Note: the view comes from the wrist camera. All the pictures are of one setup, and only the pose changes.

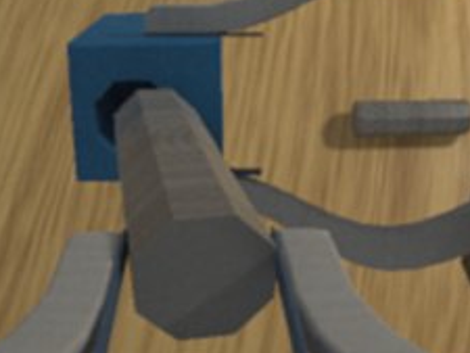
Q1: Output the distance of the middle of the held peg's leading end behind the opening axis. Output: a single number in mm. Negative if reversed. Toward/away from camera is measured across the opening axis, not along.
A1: -2
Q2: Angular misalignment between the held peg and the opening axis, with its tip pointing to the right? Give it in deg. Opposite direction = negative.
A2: -8.7

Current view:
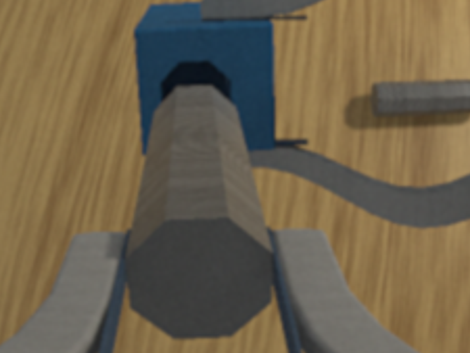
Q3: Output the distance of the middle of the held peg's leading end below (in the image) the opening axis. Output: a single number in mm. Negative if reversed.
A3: 0
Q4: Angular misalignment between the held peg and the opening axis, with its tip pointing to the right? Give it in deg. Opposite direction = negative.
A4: -0.3

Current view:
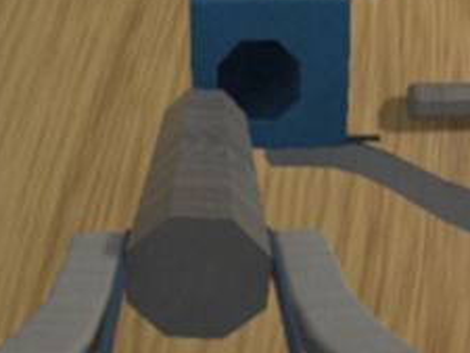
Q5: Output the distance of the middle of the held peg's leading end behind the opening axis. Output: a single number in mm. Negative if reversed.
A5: 8
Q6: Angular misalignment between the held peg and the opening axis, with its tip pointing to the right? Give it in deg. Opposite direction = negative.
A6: 1.5

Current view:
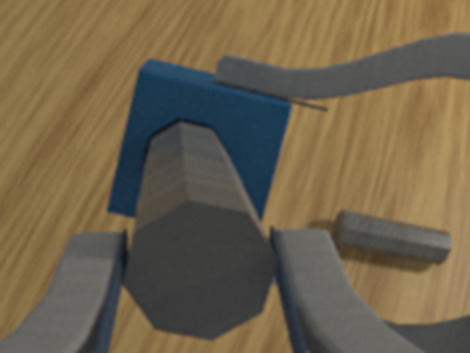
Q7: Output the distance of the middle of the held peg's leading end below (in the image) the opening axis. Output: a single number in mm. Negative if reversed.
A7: 0
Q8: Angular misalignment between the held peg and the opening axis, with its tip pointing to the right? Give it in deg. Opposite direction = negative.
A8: -0.2

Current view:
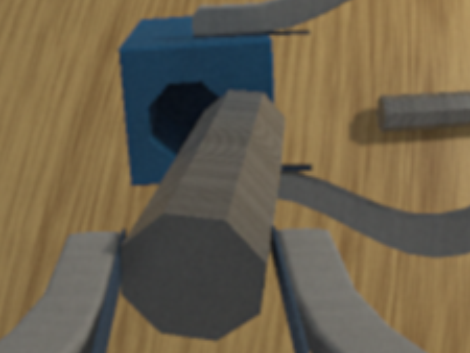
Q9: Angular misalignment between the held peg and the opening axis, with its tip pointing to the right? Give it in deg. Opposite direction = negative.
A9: 10.2
